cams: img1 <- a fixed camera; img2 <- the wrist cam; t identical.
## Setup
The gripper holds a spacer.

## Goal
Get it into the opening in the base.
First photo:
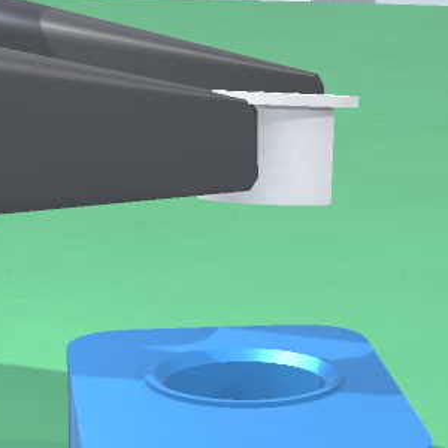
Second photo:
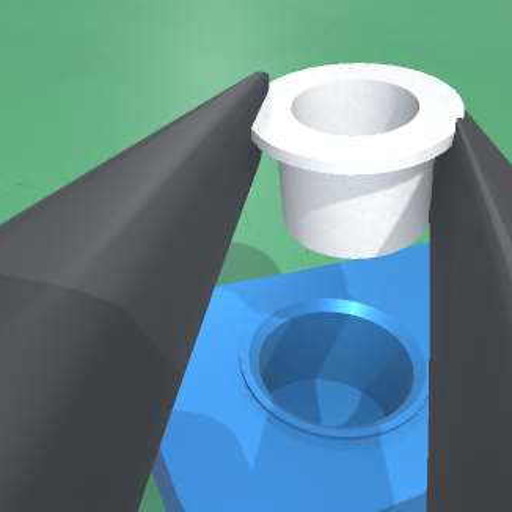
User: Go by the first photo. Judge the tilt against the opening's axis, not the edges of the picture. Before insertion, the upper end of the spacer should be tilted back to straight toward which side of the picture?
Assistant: Left

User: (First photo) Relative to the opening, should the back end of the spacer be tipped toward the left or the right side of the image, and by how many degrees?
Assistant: Toward the left side, 3 degrees

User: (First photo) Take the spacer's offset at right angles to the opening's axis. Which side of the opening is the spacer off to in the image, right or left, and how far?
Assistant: Right, 4.0 mm

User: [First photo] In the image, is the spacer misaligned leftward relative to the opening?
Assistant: No

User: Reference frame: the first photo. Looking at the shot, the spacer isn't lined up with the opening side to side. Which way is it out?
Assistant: Right

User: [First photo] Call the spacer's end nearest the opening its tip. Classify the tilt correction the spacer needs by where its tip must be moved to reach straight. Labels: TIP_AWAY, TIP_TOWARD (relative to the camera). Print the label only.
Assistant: TIP_AWAY
